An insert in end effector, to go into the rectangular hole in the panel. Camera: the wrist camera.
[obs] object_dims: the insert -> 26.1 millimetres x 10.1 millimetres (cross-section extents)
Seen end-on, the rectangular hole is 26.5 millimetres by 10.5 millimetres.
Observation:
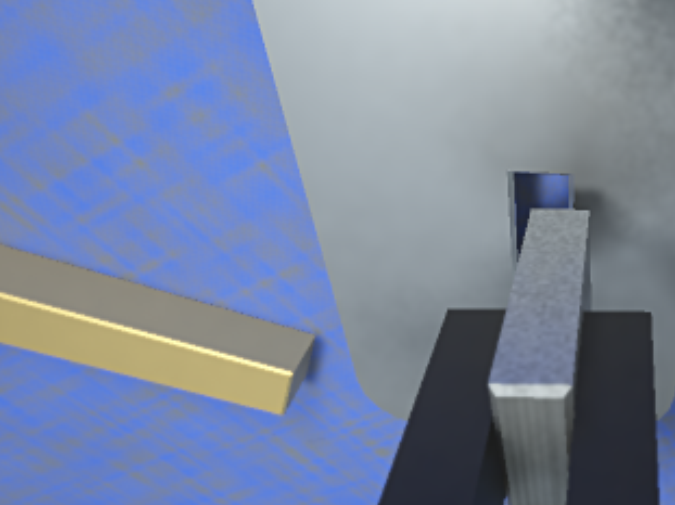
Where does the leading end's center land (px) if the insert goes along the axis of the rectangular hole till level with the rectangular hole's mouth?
(568, 233)
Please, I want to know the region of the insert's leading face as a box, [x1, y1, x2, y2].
[538, 210, 586, 311]
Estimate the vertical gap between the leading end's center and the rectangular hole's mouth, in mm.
9 mm
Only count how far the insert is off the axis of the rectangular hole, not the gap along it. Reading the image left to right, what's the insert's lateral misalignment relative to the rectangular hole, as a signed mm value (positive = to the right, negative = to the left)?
+5 mm
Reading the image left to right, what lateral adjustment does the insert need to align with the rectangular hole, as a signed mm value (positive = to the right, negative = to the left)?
-5 mm
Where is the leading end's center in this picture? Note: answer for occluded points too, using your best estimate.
(563, 264)
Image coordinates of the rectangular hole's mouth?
(541, 232)
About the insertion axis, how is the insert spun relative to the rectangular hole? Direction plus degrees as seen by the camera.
CCW 3°
